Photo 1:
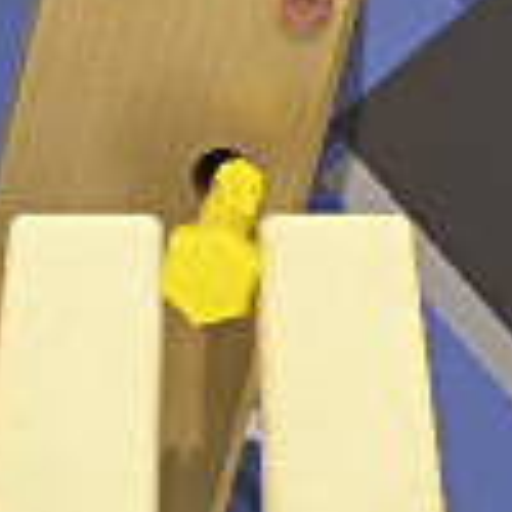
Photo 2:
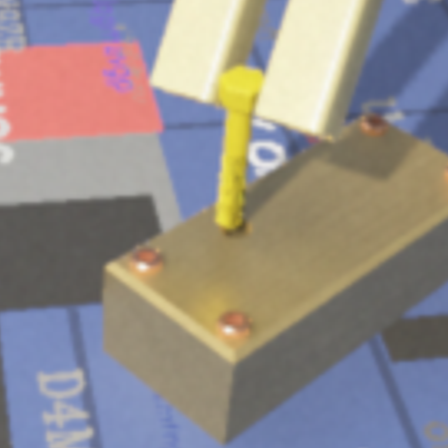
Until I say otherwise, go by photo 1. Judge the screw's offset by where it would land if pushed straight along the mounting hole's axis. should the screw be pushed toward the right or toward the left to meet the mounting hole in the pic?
toward the left
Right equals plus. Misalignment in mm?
1.7 mm
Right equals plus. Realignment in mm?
-1.7 mm
